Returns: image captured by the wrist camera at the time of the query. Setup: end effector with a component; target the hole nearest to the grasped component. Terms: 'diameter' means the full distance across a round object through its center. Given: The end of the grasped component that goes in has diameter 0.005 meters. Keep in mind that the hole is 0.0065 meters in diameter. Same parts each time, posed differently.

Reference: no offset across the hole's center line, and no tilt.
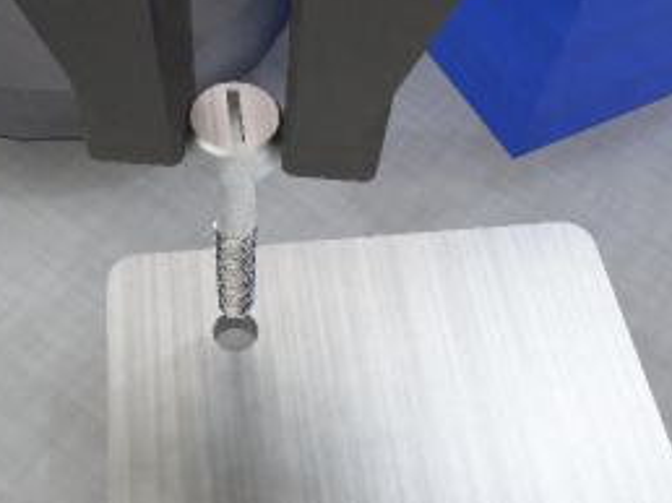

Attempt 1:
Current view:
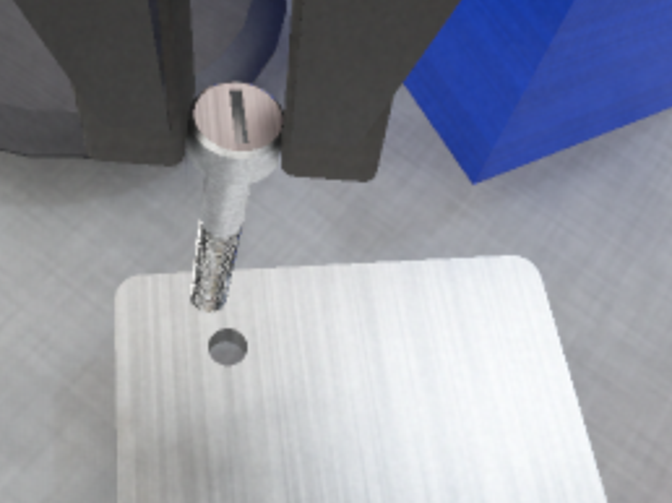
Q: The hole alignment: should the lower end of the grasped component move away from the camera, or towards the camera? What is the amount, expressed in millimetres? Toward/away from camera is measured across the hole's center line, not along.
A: Away, 4.2 mm
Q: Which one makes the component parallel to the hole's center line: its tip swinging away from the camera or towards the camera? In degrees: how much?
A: Away, 2°
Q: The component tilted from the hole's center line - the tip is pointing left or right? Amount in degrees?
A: Left, 2°

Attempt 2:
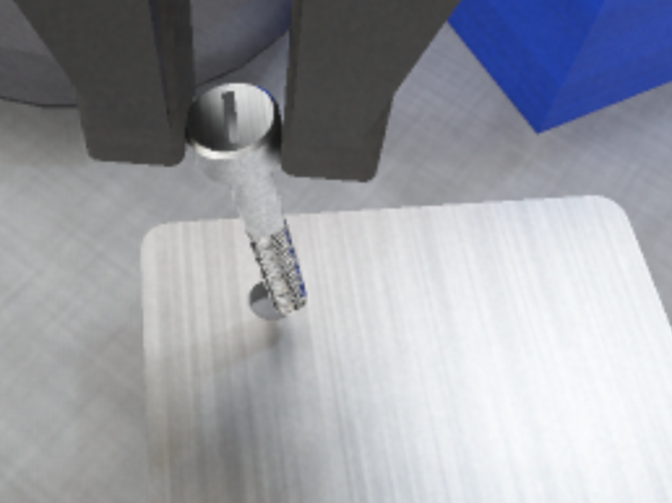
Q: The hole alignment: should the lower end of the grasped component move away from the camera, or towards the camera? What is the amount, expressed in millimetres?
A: Away, 2.4 mm
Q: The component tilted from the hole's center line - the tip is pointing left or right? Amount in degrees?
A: Right, 13°

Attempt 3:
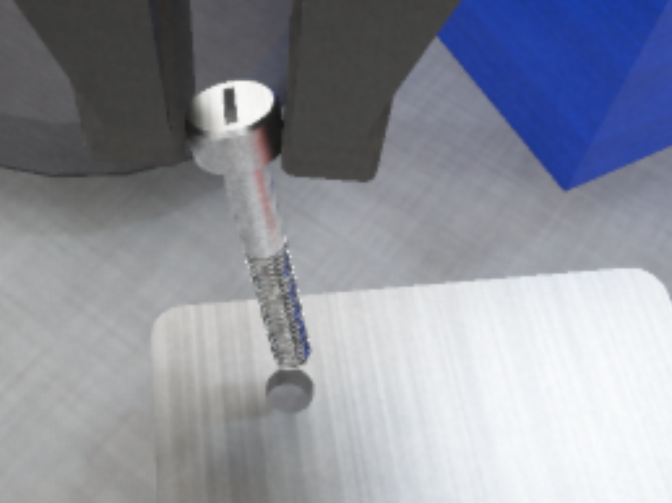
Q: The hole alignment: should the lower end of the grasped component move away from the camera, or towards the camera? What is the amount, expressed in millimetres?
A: Towards, 1.5 mm
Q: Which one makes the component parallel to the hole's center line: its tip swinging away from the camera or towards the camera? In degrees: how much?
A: Away, 14°
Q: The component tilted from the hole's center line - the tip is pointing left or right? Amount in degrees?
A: Right, 14°

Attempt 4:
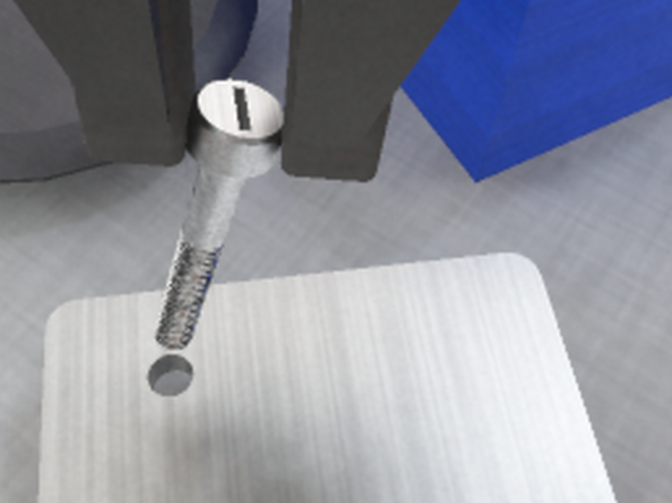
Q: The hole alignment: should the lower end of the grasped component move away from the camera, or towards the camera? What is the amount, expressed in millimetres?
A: Away, 1.6 mm
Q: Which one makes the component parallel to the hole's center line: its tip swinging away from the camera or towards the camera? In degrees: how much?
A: Away, 5°
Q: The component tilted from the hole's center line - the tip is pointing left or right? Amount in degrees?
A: Left, 18°

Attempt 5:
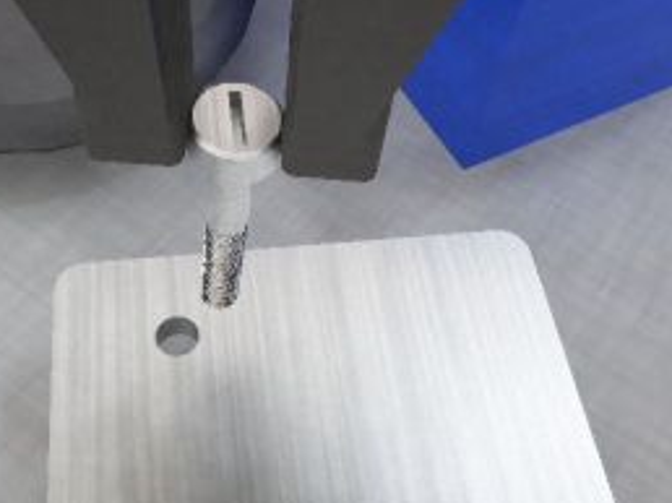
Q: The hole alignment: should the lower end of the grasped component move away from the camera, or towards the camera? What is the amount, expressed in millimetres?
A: Away, 1.2 mm
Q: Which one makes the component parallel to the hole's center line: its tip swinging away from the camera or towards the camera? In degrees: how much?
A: Towards, 3°
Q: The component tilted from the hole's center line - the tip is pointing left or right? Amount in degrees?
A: Left, 3°

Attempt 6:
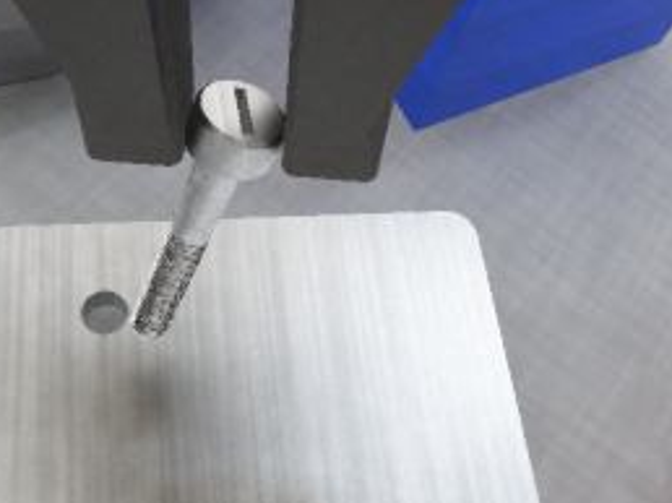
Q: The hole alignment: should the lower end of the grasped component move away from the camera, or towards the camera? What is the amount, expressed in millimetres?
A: Away, 5.9 mm
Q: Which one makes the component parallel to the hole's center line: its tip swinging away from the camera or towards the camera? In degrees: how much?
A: Away, 12°
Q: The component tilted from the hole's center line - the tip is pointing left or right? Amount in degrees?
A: Left, 15°

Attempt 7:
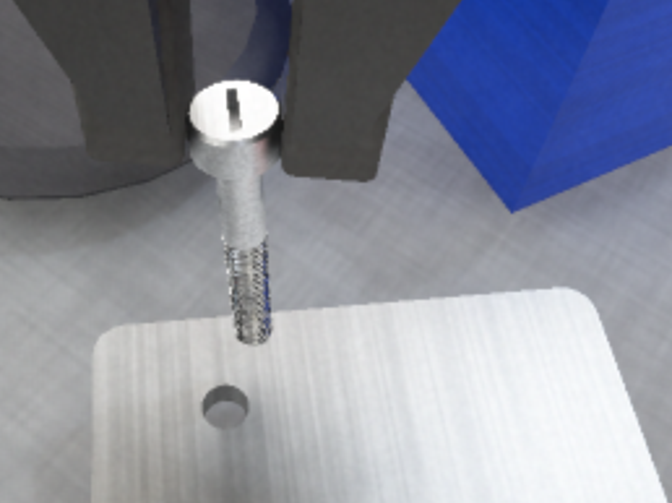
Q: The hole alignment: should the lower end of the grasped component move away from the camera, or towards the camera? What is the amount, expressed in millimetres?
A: Towards, 5.5 mm
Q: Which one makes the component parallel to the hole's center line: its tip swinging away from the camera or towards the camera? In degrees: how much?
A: Away, 7°
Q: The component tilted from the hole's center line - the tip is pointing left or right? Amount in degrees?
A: Right, 4°
